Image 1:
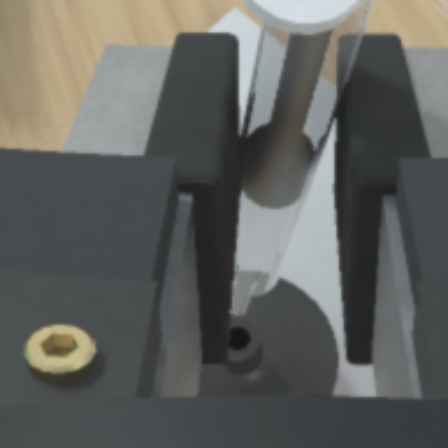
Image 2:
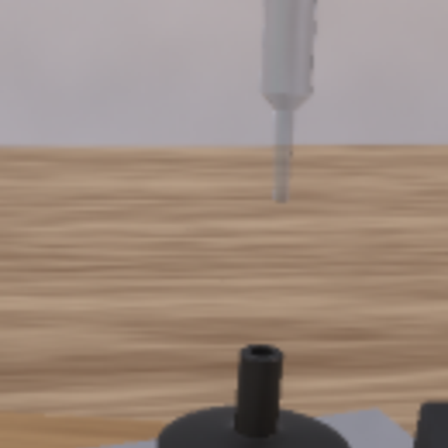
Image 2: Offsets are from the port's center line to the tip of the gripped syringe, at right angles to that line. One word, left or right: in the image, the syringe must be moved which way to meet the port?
left
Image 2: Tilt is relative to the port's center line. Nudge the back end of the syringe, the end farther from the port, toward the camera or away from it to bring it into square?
Toward the camera
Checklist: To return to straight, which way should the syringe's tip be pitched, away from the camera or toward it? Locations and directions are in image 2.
The tip should be pitched 9° away from the camera.
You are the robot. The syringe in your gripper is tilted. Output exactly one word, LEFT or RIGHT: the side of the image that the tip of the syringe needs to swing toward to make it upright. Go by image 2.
LEFT
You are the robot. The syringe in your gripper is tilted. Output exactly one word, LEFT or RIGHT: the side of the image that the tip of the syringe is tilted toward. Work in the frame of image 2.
RIGHT
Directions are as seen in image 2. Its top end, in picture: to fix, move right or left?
right
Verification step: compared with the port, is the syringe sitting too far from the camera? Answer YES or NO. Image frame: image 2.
YES
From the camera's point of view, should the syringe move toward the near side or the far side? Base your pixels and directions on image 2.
Toward the near side.
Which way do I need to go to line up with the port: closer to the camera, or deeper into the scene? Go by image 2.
Closer to the camera.
